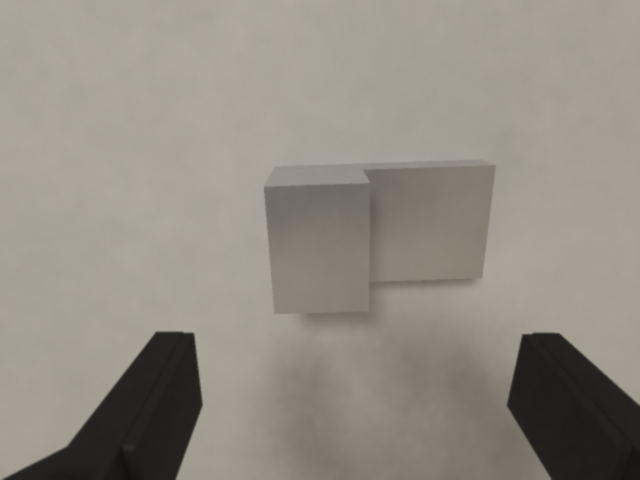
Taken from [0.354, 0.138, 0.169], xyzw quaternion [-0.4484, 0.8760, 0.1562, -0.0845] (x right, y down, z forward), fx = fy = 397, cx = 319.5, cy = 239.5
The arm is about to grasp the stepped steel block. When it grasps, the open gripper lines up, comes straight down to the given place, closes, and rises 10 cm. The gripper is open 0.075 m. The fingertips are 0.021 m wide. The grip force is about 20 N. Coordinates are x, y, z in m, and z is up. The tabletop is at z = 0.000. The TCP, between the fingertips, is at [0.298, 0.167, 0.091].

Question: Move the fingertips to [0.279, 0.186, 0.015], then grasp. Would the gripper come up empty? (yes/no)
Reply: yes
